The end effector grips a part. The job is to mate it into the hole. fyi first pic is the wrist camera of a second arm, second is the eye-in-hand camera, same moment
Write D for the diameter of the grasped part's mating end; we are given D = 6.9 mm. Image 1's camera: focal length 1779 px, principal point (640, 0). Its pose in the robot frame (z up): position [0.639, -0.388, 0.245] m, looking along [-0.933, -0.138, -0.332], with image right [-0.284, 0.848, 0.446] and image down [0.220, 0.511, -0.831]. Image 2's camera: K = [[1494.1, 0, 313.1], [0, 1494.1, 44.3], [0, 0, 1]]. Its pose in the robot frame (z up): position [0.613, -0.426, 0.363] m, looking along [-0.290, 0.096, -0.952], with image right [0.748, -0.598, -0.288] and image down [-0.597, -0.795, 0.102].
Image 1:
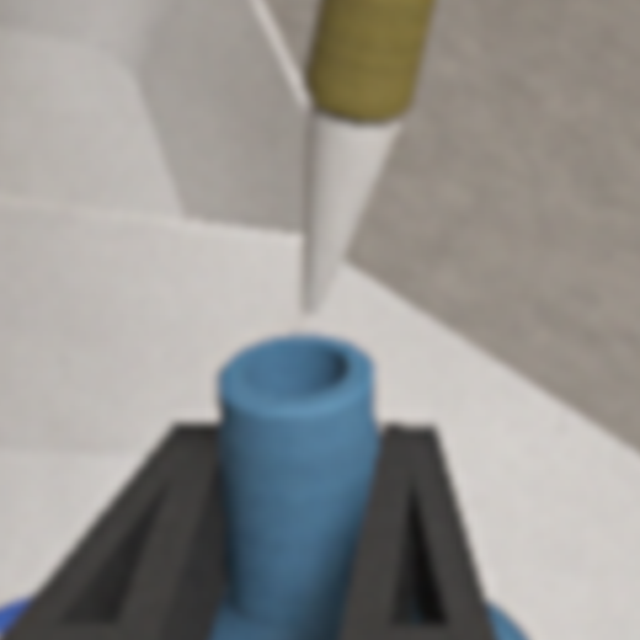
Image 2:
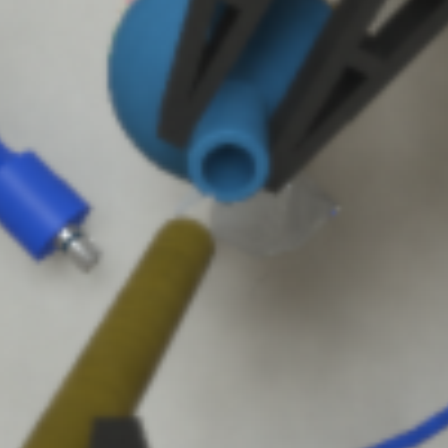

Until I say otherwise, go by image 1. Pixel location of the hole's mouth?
(296, 369)

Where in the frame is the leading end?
(310, 310)

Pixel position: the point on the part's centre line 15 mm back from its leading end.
(349, 131)

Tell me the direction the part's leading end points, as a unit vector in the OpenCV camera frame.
[-0.25, 0.90, 0.35]

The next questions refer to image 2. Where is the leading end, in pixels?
(210, 200)

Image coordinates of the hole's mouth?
(228, 168)

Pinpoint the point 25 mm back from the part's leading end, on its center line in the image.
(173, 266)

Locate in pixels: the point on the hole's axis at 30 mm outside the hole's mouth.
(226, 281)

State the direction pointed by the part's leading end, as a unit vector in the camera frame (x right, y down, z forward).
[0.12, -0.22, 0.97]

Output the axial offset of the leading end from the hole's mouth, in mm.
2.4

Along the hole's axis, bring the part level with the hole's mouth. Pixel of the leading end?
(210, 192)

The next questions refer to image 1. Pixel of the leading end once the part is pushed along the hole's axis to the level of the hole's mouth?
(311, 339)

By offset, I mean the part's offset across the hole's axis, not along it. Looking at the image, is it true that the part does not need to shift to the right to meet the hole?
Yes

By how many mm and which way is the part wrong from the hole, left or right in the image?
1.1 mm right

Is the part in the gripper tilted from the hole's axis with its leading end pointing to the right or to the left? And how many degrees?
12° left

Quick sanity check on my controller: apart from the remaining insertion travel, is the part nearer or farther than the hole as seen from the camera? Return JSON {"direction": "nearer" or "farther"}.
{"direction": "farther"}

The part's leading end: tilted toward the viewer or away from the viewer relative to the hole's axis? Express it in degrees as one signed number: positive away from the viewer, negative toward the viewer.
5

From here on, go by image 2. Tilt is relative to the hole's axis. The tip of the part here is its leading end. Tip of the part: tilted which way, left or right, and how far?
10° to the right

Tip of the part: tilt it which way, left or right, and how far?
10° to the left
